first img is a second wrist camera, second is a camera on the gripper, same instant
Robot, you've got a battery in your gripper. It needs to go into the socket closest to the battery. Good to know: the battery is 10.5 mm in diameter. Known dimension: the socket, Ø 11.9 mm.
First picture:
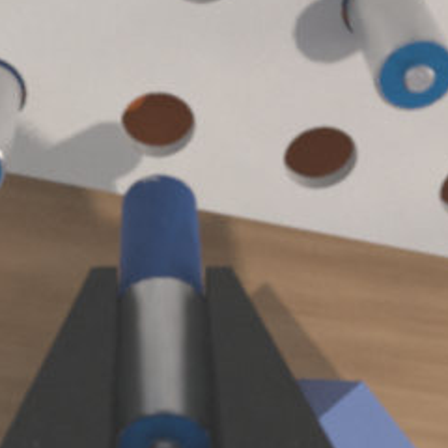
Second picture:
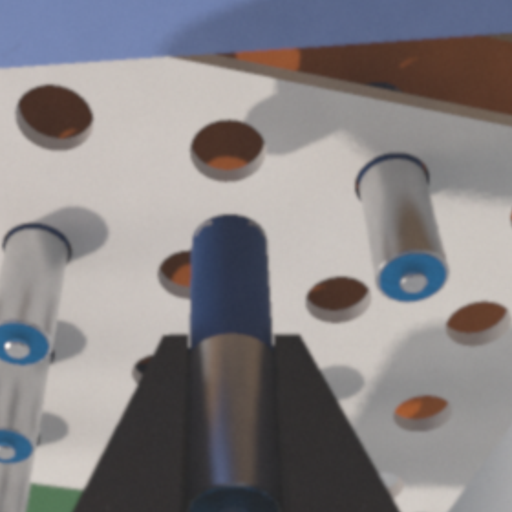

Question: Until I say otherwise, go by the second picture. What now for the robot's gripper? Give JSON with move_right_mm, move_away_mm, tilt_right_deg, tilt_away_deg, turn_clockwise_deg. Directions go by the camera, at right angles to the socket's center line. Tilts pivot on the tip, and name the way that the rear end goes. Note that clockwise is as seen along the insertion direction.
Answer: {"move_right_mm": 0.0, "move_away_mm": 0.2, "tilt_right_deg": 0, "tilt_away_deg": 0, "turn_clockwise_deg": 0}
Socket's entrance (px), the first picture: [157, 125]
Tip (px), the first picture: [159, 204]
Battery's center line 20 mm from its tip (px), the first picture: [161, 297]
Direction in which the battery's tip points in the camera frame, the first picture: [0.01, -0.60, 0.80]
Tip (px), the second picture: [229, 241]
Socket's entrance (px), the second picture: [227, 151]
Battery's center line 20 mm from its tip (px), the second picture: [231, 347]
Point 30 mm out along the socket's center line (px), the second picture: [230, 285]
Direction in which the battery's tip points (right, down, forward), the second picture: [0.01, -0.71, 0.71]
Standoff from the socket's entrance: 21.4 mm
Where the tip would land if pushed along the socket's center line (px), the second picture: [227, 150]
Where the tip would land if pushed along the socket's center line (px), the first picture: [157, 126]
